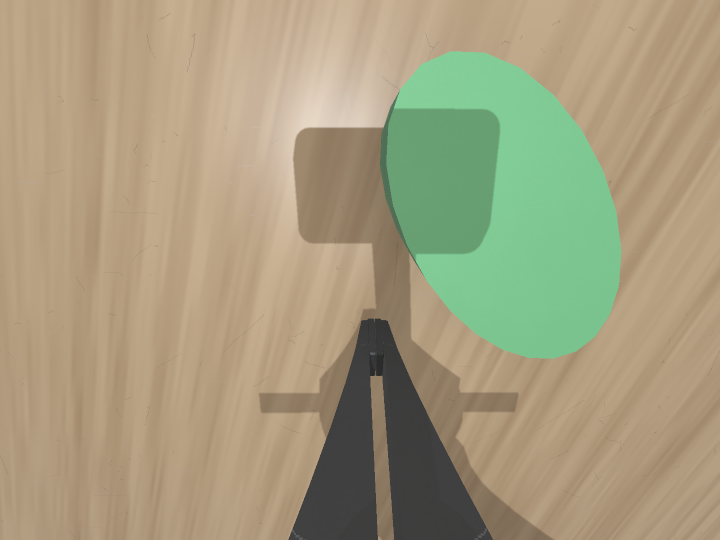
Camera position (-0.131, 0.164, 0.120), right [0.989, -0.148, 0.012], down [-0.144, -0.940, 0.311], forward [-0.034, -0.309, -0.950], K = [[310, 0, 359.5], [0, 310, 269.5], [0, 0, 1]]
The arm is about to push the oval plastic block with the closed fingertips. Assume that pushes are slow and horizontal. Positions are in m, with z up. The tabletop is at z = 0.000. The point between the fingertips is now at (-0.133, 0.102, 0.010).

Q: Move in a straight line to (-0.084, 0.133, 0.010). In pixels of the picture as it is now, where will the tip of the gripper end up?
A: (498, 236)

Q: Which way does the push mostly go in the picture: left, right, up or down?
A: right

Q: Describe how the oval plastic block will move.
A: It slides, and turns counterclockwise by about 15° (seen from above).
